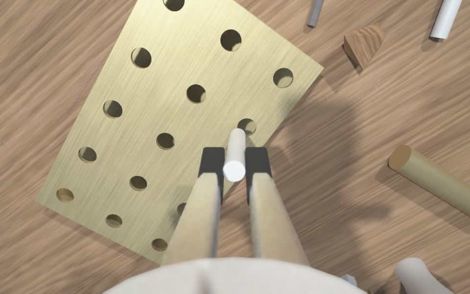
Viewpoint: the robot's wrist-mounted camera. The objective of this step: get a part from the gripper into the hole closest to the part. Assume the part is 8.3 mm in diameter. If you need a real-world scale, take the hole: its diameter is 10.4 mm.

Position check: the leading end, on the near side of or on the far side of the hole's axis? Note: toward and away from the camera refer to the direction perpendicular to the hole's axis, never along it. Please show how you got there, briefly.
Leading end at (237, 135), hole at (246, 127)
Gap along the axis ≈ 2.5 mm
Pushed straight in, it lands at (237, 133)
Its miss has a component of 5.9 px to the far side
Scale that way ≈ 1.73 px/mm
Offset = 5.9 / 1.73 = 3.4 mm
=> far side
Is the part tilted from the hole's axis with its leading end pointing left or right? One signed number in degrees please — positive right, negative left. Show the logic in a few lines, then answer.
Leading end at (237, 135)
50 mm back along its center line: (234, 167)
If it were straight, that would be at (238, 180)
The difference has a component of 2.8 px left
At about 2.55 px/mm, that's 2.8 / 2.55 = 1.1 mm
Its rear end leans asin(1.1 / 50) = 1° that way, so its leading end points right
=> 1
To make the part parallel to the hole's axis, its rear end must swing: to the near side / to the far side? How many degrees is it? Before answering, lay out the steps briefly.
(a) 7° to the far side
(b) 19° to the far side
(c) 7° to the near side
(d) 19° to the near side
If it were straight, the part would be seen about 21° from end-on
It's seen about 14° from end-on
Its rear end leans 21 - 14 = 7° to the near side, so its leading end points to the far side
=> a
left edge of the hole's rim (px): (237, 127)
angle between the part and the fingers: 11°
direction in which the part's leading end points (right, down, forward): [0.03, -0.28, 0.96]
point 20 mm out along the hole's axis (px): (247, 141)
